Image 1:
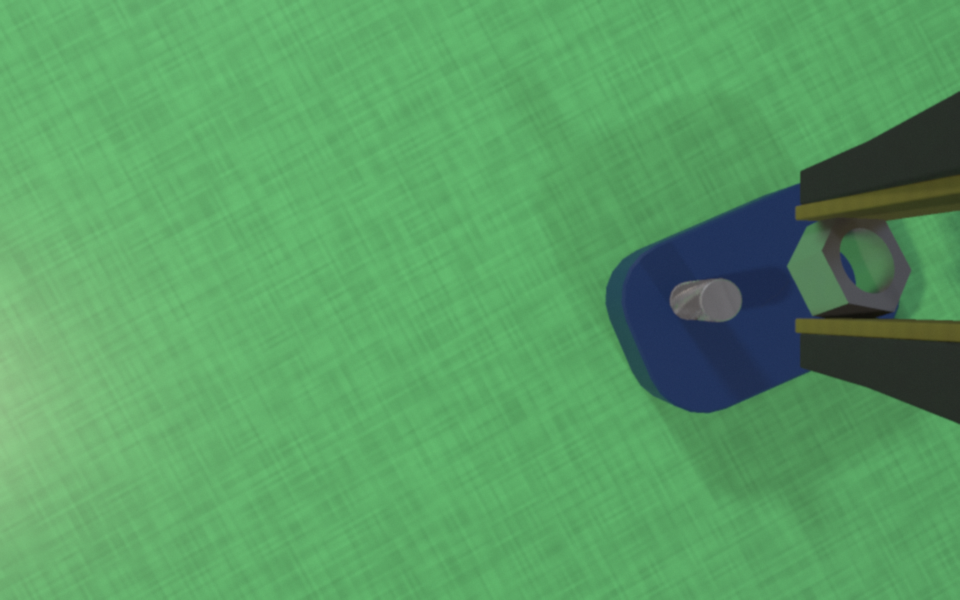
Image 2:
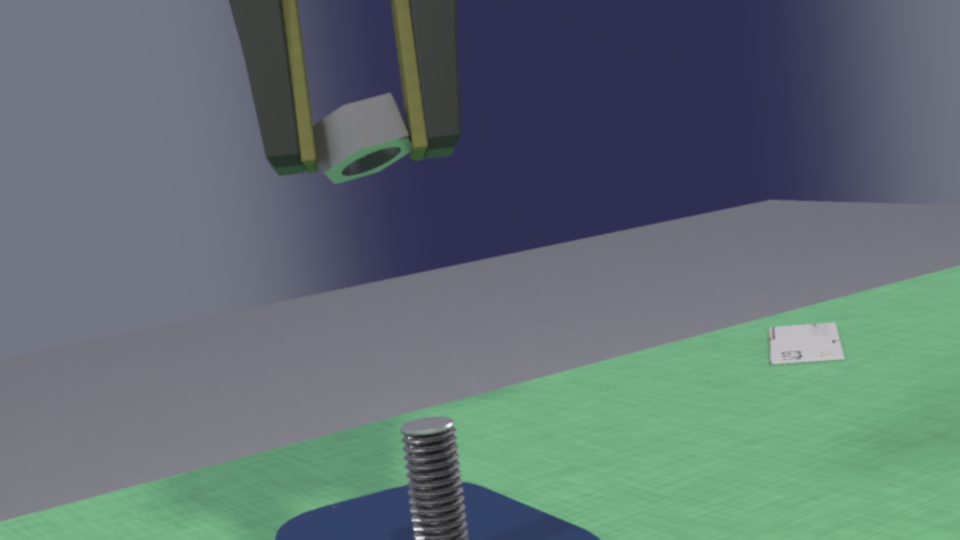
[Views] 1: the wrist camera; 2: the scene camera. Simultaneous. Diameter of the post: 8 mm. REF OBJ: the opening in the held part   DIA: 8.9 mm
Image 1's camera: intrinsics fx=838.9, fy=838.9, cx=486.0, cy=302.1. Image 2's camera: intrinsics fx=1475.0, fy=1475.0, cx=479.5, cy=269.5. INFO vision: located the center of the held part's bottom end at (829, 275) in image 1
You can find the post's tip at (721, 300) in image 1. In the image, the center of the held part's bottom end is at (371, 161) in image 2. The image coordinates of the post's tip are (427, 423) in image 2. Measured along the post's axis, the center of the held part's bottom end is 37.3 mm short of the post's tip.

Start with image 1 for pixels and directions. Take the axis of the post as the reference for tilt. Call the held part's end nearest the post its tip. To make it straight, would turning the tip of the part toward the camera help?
No

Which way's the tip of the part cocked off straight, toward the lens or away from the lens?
Toward

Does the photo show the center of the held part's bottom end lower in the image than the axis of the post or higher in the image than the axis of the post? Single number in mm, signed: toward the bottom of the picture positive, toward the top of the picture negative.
-3.1

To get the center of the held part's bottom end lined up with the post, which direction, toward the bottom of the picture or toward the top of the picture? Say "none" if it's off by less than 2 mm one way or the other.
Down

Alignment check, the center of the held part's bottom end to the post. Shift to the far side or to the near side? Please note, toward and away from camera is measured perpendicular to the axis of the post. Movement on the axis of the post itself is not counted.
Near side

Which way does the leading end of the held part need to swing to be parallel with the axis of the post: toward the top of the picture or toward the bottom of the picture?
Up
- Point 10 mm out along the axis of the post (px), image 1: (740, 300)
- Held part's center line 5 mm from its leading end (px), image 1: (857, 264)
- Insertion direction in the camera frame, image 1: [-0.04, 0.00, 1.00]
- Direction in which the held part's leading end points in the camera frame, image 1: [-0.35, 0.26, 0.90]
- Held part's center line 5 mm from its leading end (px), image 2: (357, 129)
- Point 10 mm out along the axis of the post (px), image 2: (419, 354)
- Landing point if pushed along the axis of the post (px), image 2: (403, 421)
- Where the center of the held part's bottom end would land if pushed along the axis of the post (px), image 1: (737, 282)
